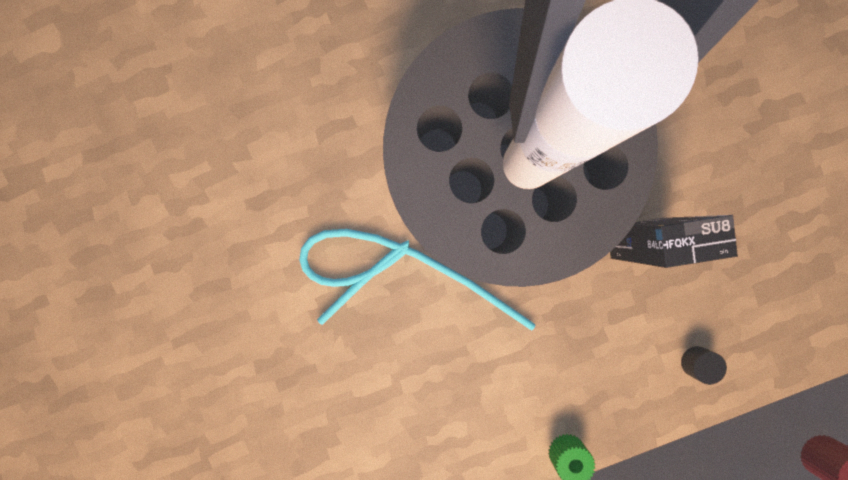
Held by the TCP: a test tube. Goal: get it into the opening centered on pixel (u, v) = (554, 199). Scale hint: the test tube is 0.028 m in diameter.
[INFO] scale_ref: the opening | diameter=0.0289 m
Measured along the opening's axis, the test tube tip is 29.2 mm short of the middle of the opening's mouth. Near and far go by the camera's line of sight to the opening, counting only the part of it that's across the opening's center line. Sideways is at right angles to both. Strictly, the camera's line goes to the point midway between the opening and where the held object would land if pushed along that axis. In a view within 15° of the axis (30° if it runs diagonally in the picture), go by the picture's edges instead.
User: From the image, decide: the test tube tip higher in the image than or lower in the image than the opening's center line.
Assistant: higher
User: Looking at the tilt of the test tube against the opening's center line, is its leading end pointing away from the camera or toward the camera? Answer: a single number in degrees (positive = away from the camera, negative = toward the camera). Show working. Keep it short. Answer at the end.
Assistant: Leading end at (528, 163)
50 mm back along its center line: (549, 142)
If it were straight, that would be at (562, 141)
The difference has a component of 11.8 px toward the camera
At about 2.42 px/mm, that's 11.8 / 2.42 = 4.9 mm
Its rear end leans asin(4.9 / 50) = 6° that way, so its leading end points away from the camera
So: 6
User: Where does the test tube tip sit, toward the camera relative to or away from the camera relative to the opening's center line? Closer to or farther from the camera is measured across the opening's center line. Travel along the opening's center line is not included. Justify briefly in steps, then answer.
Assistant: Leading end at (528, 163), opening at (554, 199)
Gap along the axis ≈ 29.2 mm
Pushed straight in, it lands at (515, 171)
Its miss has a component of 26.8 px toward the camera
Scale that way ≈ 1.58 px/mm
Offset = 26.8 / 1.58 = 17.0 mm
So: toward
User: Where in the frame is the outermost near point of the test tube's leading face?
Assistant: (506, 172)
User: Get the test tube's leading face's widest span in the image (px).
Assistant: 47
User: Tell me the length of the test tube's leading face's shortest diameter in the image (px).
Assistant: 45
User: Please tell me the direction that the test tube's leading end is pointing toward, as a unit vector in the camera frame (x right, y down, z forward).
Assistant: [0.10, -0.05, 0.99]
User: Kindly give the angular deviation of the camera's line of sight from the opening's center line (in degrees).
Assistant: 20
